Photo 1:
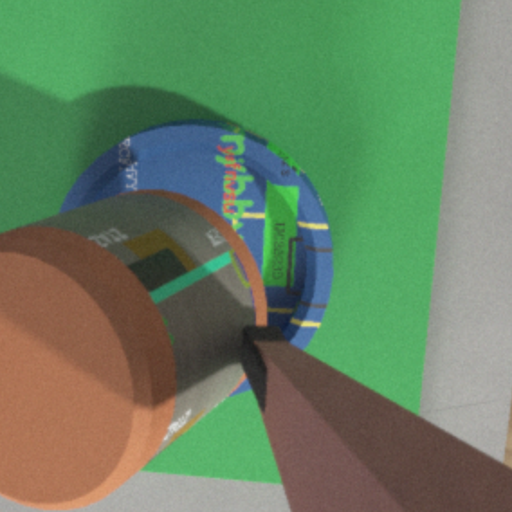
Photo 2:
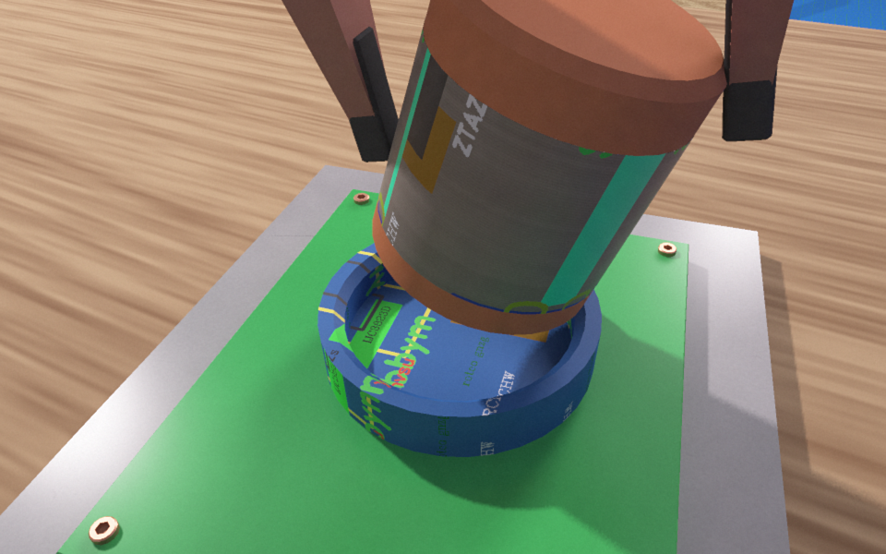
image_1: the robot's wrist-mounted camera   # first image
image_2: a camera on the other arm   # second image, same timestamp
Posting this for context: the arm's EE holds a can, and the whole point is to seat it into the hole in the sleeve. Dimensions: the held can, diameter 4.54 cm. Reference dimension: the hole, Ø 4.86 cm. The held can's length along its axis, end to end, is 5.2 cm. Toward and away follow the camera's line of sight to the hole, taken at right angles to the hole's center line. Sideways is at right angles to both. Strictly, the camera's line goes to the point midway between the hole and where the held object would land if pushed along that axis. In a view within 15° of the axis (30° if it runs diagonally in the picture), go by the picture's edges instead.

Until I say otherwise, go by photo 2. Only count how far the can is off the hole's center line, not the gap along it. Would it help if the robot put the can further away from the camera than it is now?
No
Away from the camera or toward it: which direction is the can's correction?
Toward the camera.
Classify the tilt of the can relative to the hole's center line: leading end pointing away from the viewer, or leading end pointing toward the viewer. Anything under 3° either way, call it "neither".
away
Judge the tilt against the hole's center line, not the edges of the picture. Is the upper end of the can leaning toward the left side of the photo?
No
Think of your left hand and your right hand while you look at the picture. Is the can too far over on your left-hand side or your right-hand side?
It's too far over on the right-hand side.
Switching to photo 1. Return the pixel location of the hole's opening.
(186, 268)
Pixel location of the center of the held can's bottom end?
(161, 300)
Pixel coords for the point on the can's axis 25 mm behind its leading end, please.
(99, 335)
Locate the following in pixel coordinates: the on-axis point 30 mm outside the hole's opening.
(166, 309)
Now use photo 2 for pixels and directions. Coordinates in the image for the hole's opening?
(458, 303)
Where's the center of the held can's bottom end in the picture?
(480, 251)
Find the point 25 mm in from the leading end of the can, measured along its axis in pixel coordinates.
(525, 150)
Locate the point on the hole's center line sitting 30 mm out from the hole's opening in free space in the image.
(458, 179)
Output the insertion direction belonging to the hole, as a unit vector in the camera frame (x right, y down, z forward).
[0.02, 0.77, 0.64]
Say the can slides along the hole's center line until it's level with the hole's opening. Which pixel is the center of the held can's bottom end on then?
(479, 295)
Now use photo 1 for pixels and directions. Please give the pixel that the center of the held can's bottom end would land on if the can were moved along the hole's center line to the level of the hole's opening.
(169, 285)
